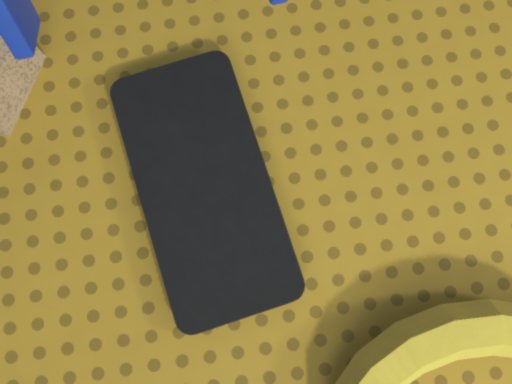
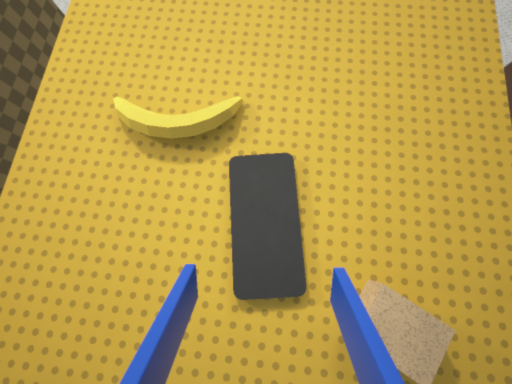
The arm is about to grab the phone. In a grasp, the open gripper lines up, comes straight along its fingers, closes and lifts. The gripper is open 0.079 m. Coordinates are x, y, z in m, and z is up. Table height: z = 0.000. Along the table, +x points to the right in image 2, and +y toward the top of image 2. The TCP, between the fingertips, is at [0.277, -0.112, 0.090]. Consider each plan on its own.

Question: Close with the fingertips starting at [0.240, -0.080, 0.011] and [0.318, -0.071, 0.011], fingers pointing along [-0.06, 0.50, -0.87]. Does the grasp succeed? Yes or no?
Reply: Yes

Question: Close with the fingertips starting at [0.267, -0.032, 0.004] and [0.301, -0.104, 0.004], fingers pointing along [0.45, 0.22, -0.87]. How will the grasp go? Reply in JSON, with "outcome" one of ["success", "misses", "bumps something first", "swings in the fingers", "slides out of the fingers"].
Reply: {"outcome": "bumps something first"}

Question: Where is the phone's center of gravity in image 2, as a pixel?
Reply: [265, 221]
